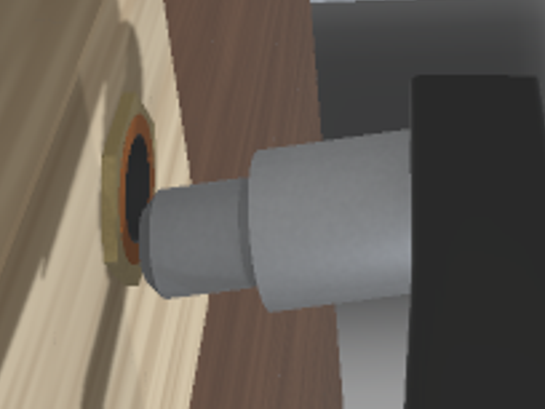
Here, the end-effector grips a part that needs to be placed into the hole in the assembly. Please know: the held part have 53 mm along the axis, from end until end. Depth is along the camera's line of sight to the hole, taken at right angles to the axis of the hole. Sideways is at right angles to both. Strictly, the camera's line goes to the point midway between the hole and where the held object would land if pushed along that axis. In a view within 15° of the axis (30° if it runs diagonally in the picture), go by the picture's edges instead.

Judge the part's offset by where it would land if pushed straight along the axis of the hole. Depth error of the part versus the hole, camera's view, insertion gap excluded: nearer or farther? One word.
nearer
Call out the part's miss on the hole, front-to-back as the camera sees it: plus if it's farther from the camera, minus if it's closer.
-2.4 mm
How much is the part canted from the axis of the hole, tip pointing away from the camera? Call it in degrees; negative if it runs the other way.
4
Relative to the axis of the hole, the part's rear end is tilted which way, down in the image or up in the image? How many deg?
5° up
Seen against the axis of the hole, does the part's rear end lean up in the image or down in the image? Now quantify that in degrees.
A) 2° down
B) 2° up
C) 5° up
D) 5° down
C
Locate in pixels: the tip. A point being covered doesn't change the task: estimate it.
[149, 245]
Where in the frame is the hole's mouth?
[137, 187]
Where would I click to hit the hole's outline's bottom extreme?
[135, 243]
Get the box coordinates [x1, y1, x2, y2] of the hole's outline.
[124, 133, 149, 243]
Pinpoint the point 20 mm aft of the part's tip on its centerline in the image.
[315, 222]
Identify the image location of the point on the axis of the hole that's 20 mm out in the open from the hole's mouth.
[300, 180]
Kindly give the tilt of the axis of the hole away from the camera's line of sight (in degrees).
76
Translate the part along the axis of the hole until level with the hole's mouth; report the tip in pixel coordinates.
[130, 246]
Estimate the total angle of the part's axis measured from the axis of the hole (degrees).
6
